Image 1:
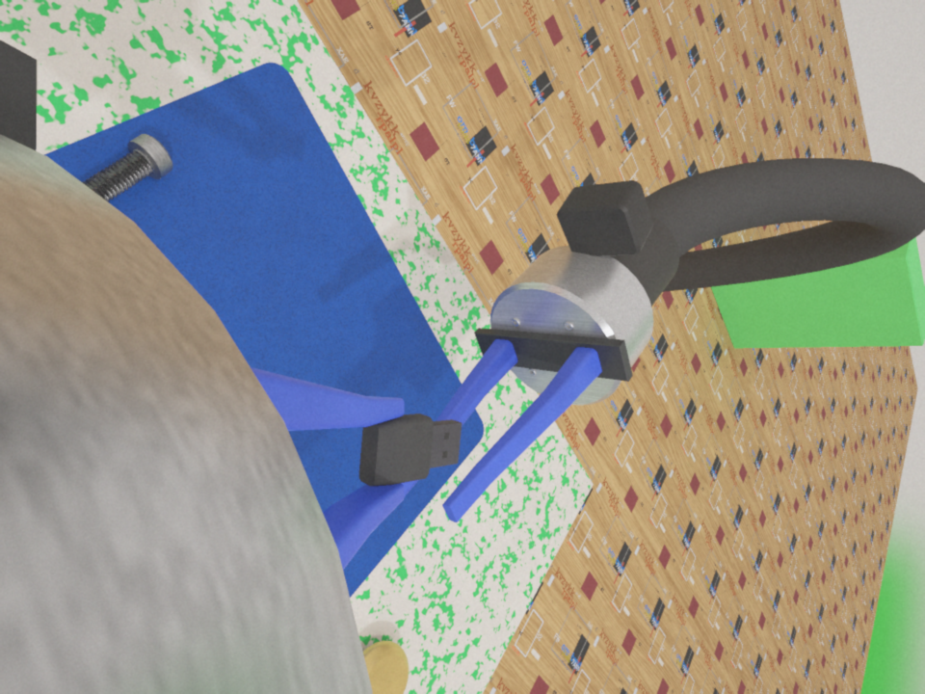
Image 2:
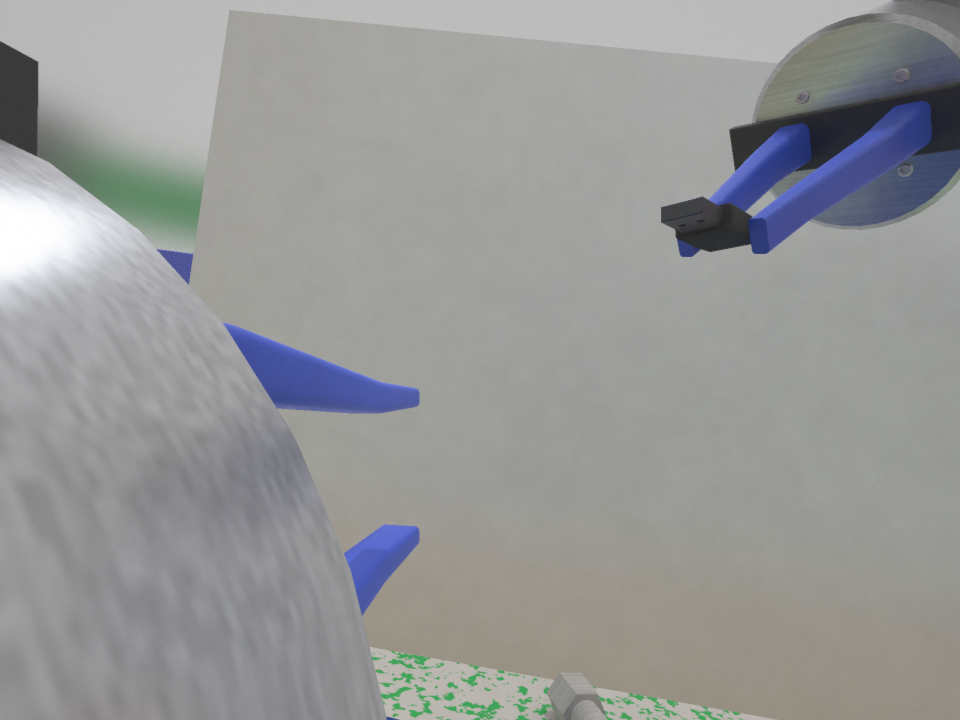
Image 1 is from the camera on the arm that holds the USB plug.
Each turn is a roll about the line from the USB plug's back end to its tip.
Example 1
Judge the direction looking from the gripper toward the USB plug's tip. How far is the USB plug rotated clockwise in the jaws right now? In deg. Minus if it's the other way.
+8.1
